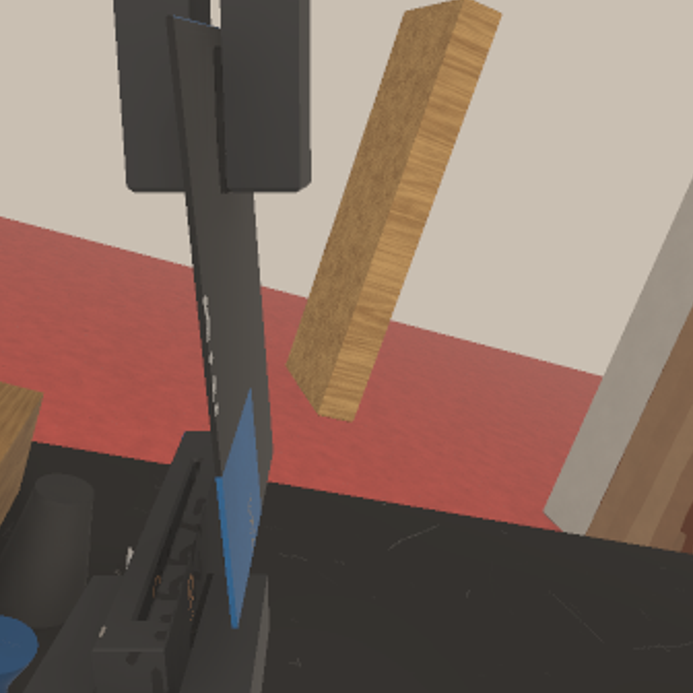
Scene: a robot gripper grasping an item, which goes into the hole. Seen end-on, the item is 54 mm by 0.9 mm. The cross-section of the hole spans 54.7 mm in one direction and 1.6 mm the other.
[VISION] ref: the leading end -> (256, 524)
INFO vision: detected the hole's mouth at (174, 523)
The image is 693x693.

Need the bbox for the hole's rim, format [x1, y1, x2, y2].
[136, 460, 200, 615]
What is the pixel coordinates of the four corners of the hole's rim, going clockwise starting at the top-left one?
(193, 460), (200, 460), (146, 615), (136, 615)
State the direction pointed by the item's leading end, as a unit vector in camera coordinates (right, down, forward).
[0.05, 0.94, 0.35]
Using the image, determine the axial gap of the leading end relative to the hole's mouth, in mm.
2 mm
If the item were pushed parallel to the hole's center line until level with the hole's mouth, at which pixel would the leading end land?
(256, 532)
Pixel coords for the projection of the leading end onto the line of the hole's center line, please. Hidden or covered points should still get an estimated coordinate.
(173, 516)
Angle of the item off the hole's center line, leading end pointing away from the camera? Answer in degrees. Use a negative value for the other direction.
3
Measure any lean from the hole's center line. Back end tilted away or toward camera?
toward
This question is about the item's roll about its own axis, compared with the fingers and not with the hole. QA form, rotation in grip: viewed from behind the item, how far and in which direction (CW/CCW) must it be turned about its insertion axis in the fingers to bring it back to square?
5° CW
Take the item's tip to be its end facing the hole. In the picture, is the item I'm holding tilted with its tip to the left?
No
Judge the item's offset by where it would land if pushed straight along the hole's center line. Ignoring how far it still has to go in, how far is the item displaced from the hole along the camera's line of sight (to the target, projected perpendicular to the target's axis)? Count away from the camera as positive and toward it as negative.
-6 mm
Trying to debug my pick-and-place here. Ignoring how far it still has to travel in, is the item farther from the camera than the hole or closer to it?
Closer
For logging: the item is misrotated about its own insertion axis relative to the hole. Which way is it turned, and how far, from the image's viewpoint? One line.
clockwise 2 degrees
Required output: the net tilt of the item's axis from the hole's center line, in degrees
4°
